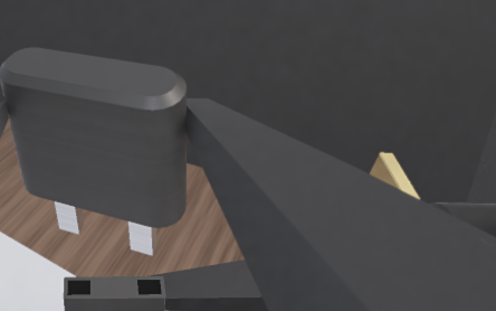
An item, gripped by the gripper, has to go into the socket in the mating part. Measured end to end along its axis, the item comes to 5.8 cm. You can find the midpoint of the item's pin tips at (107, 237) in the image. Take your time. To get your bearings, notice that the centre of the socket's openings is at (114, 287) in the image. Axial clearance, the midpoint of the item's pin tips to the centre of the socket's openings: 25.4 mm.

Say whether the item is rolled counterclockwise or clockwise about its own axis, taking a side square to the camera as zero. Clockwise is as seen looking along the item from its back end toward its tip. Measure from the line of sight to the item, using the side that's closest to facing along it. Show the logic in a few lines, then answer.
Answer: Across its tip, its midline runs from (62, 224) to (154, 251)
Square to the camera, that would run from (58, 243) to (156, 231)
So it's rolled about 27° clockwise
Final answer: clockwise

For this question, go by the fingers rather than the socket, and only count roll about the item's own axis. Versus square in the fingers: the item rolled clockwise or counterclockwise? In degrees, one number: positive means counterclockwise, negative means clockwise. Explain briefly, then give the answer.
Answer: Across its tip, its midline runs from (62, 224) to (154, 251)
Square in the fingers, that would run from (58, 240) to (156, 234)
So it's rolled about 23° clockwise
Final answer: -23

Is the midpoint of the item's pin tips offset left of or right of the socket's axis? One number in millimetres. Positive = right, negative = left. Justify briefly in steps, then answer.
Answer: Tip at (107, 237), socket at (114, 287)
Gap along the axis ≈ 25.4 mm
Pushed straight in, it lands at (106, 286)
Its miss has a component of 7.2 px left
Scale that way ≈ 3.2 px/mm
Offset = 7.2 / 3.2 = 2.2 mm
Final answer: -2.2

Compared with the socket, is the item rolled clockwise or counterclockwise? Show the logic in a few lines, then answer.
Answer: Across its tip, its midline runs from (62, 224) to (154, 251)
Matched to the socket, that would run from (58, 240) to (156, 234)
So it's rolled about 23° clockwise
Final answer: clockwise

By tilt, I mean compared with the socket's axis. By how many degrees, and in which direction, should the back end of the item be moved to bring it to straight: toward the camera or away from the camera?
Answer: 3°, toward the camera

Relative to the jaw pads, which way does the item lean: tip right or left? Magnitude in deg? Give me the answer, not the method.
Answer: 5 degrees right

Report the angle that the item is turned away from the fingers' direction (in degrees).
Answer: 66

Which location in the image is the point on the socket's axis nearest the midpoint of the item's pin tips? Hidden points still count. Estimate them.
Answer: (115, 237)

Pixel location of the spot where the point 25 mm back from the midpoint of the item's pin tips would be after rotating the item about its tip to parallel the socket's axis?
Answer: (107, 178)
